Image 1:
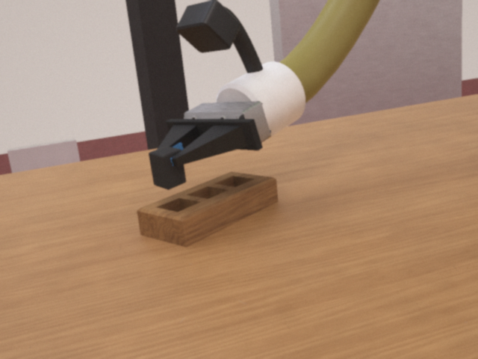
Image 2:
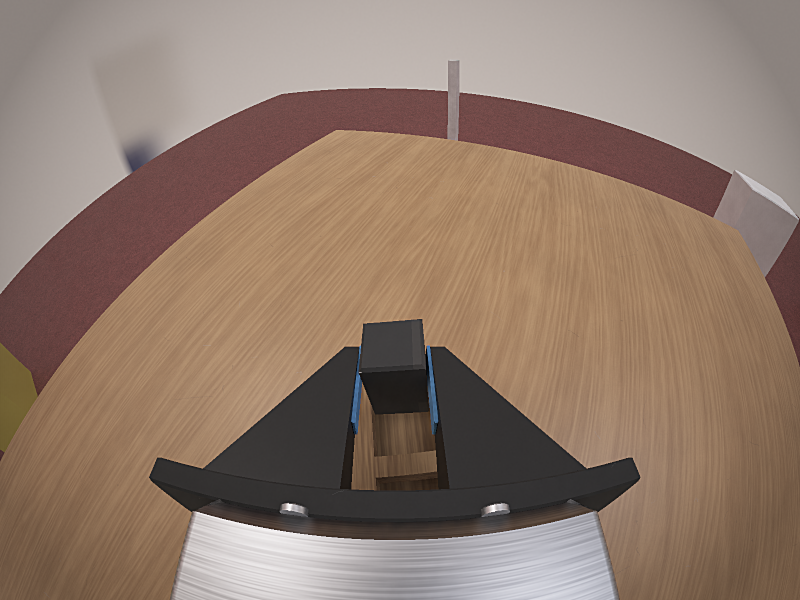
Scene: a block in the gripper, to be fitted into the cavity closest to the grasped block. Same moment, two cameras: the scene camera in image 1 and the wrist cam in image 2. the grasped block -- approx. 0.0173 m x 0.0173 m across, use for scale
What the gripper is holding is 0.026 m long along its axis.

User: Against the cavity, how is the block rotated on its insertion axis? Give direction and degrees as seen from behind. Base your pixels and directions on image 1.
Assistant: Clockwise 5.0°

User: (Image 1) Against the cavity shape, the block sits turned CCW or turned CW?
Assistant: CW

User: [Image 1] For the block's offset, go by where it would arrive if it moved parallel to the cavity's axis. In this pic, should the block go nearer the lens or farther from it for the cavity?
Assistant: Farther

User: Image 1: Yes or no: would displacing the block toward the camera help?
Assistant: No

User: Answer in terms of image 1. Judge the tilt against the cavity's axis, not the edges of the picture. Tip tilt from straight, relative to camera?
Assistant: 5.4° away from the camera.
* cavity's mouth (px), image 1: x=178, y=204
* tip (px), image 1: x=170, y=184
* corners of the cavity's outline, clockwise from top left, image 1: x=155, y=207, x=179, y=197, x=200, y=202, x=177, y=212
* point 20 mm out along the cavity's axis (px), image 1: x=174, y=179
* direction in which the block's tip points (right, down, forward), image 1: [0.10, 0.92, 0.37]
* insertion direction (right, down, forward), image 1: [0.10, 0.96, 0.28]
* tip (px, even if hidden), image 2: x=402, y=391
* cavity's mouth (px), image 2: x=404, y=423
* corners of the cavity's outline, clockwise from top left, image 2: x=370, y=397, x=432, y=391, x=441, y=449, x=374, y=456
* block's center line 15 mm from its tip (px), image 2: x=396, y=366
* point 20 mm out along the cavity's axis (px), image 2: x=402, y=401
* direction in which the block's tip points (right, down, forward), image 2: [0.13, 0.72, 0.68]
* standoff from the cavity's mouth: 17.5 mm
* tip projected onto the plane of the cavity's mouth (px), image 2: x=404, y=411
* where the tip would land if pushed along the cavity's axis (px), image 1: x=173, y=206
